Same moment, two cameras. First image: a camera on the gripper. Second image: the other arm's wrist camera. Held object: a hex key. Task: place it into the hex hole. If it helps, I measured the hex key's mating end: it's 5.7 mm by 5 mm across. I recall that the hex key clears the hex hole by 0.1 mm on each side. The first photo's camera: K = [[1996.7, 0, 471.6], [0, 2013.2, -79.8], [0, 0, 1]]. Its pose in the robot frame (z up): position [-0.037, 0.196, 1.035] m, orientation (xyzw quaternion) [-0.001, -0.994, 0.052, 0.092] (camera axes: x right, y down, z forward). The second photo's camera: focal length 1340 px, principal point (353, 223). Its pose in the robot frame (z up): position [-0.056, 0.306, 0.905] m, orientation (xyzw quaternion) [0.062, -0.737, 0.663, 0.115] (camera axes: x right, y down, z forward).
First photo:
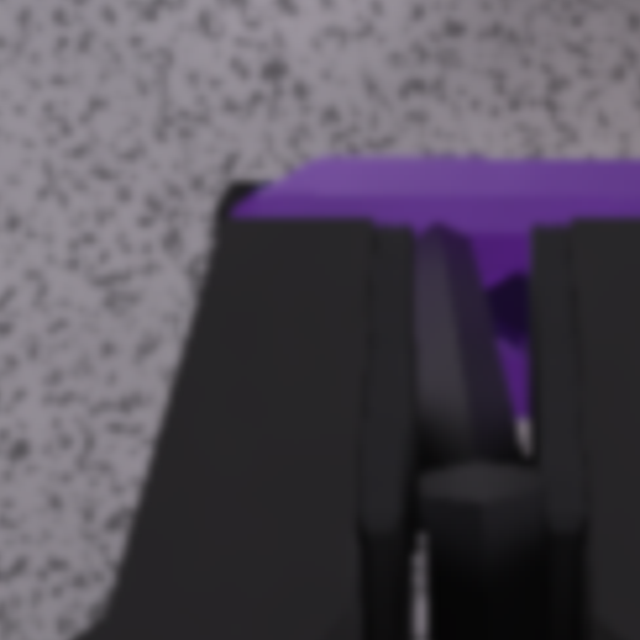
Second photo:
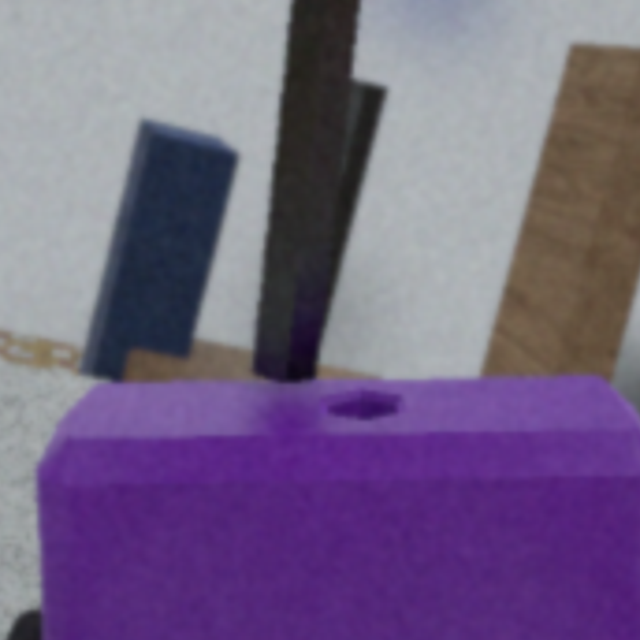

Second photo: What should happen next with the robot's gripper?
Swing the hex key's tail end 7° left, pivoting on its leading end. Roll it 2° clockwise, as seen from its tail end. Shift the hex key 6.0 mm right and 4.0 mm closer to the camera. Then guide it straight in.
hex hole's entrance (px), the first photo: (517, 311)
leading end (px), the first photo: (439, 257)
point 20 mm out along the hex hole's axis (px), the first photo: (501, 362)
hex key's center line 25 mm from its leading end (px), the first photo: (449, 325)
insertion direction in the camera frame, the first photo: [0.08, 0.02, 1.00]
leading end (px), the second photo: (283, 373)
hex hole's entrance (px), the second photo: (362, 404)
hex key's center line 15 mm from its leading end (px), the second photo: (304, 182)
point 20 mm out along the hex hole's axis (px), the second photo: (362, 135)
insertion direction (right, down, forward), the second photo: [0.00, 0.98, 0.19]
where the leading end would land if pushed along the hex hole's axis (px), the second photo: (283, 388)
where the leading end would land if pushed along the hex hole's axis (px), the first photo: (440, 255)

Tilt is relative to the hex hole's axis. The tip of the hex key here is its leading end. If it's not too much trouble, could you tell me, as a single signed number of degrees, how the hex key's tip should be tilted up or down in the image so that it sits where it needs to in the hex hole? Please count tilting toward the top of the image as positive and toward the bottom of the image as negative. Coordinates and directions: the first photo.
-2°

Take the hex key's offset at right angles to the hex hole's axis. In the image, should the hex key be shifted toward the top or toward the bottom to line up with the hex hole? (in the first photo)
Toward the bottom

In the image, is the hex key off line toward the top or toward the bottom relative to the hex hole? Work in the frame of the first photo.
Toward the top
